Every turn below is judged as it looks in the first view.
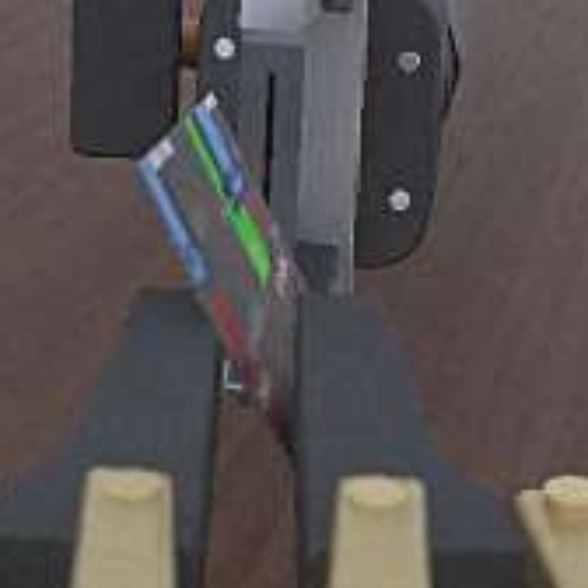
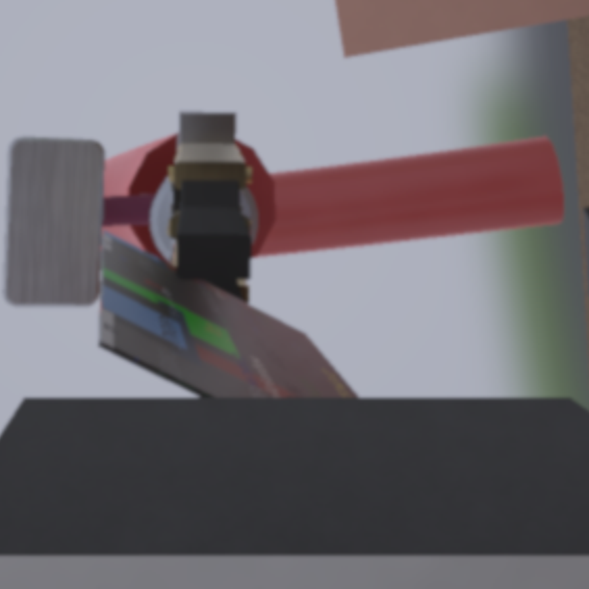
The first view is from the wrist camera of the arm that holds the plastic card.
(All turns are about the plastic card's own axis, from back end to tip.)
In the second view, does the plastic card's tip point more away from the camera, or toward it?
toward

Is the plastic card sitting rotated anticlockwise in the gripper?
yes
